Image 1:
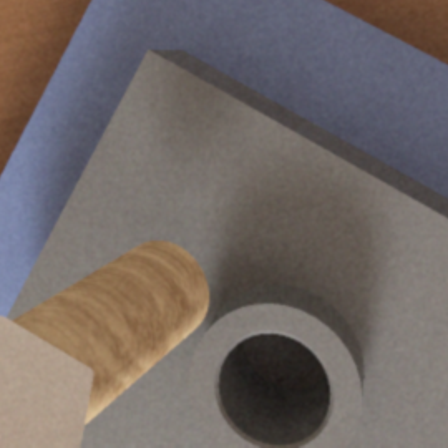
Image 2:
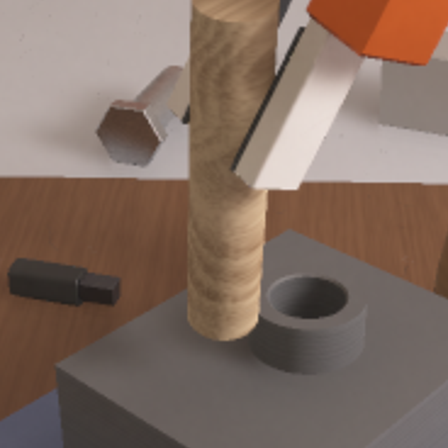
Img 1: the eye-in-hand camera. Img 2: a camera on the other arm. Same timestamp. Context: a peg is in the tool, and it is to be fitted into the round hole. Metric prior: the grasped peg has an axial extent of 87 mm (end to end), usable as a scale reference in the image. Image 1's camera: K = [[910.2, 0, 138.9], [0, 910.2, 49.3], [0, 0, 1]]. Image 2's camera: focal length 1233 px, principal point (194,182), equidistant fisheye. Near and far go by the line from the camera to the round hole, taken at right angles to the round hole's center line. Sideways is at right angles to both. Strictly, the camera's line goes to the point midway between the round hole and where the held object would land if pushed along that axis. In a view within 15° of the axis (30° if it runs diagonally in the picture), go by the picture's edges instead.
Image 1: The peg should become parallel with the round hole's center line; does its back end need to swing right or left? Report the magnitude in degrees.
8° right

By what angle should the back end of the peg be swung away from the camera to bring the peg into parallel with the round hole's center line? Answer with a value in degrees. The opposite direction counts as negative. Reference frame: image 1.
-11

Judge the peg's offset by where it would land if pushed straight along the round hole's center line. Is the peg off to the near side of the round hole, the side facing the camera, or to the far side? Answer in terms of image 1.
near

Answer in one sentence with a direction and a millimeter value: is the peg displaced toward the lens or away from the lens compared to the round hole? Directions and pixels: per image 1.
It is displaced 6 mm toward the lens.
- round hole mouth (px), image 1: (273,390)
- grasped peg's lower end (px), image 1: (163,288)
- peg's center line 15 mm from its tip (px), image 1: (120,319)
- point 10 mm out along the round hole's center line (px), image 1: (265,413)
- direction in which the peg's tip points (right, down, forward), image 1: [0.46, -0.09, 0.88]
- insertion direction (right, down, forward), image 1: [0.26, 0.00, 0.97]
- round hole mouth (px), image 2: (307,295)
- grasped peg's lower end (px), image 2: (222,313)
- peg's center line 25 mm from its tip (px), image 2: (225,236)
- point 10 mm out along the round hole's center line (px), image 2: (309,260)
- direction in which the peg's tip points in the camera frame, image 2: [-0.01, 0.75, 0.66]
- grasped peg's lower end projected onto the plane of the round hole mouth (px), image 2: (222,327)
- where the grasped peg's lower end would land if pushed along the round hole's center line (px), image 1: (169,283)
